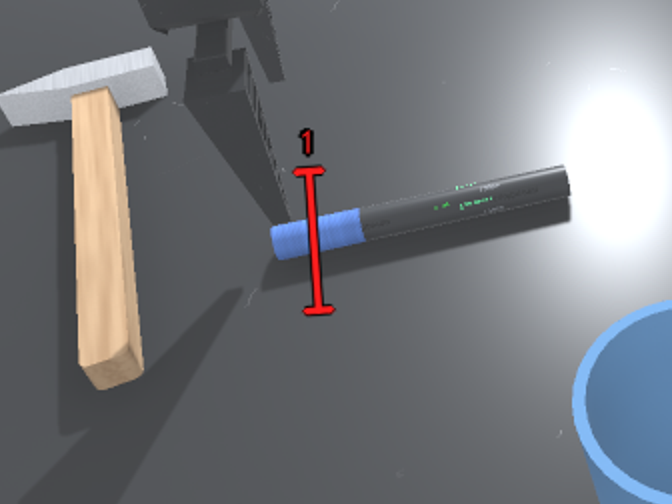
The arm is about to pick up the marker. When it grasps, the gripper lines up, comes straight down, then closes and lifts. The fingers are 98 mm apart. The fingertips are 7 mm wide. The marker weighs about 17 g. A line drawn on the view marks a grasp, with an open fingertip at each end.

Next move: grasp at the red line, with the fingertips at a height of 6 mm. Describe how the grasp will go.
It's held firmly, and lifts cleanly.
